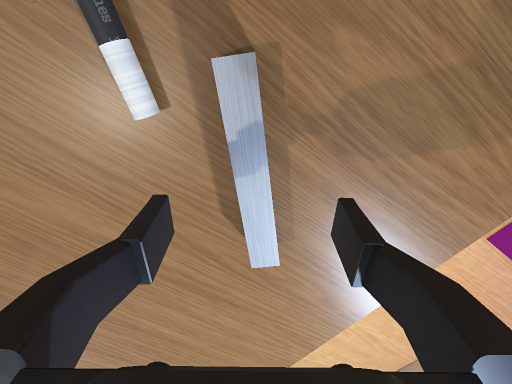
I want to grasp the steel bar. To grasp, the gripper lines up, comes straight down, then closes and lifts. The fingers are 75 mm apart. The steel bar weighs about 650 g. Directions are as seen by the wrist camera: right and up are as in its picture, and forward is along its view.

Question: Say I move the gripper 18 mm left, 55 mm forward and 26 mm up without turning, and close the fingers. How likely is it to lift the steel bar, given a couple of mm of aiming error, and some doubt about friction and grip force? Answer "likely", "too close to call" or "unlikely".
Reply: likely

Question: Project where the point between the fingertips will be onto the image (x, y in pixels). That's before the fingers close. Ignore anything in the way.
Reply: (228, 170)

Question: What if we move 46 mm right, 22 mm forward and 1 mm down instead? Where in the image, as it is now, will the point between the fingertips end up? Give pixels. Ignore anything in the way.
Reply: (337, 214)

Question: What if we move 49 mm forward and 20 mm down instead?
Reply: (253, 239)

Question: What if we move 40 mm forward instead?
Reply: (253, 209)

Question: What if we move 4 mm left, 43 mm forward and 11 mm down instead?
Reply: (247, 226)

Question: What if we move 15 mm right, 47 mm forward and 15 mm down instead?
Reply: (277, 231)

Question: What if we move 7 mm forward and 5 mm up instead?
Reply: (253, 203)

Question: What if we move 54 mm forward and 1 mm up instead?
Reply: (254, 207)
